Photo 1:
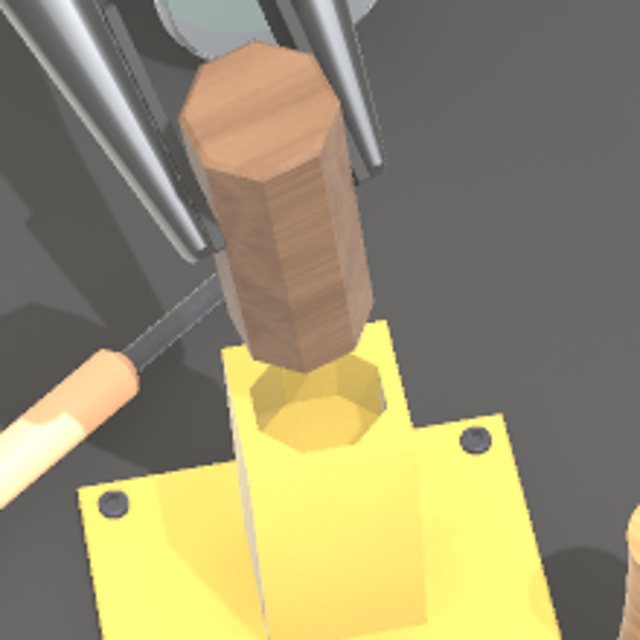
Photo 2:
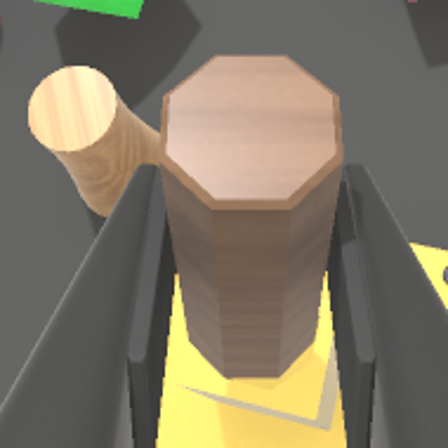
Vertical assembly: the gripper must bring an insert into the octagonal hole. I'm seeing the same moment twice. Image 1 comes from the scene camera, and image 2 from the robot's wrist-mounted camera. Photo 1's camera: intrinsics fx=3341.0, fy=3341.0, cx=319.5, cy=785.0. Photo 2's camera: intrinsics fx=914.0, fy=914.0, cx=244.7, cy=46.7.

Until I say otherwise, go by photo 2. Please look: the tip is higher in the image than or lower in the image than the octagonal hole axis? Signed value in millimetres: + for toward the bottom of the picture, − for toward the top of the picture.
1
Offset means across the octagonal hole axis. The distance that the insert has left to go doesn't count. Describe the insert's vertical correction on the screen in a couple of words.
Move it up
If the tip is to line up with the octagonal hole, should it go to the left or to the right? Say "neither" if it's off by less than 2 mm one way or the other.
neither
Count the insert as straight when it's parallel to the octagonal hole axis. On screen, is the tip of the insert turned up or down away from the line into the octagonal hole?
down
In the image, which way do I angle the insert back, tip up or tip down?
Tip up
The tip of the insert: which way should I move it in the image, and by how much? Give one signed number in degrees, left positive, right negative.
-7.3°
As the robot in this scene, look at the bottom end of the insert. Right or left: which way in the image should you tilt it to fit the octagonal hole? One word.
right
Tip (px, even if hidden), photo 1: x=302, y=311
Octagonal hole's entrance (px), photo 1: x=318, y=398
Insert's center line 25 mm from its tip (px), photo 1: x=284, y=229
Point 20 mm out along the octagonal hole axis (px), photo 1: x=310, y=311
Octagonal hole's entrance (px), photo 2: x=260, y=326
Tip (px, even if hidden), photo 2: x=251, y=317
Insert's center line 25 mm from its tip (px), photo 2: x=251, y=252
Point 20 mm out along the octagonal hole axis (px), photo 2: x=245, y=308
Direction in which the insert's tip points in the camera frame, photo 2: [0.01, 0.60, 0.80]
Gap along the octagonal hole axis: 19 mm
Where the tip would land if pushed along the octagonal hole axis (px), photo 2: x=265, y=334
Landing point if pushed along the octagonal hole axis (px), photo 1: x=310, y=394
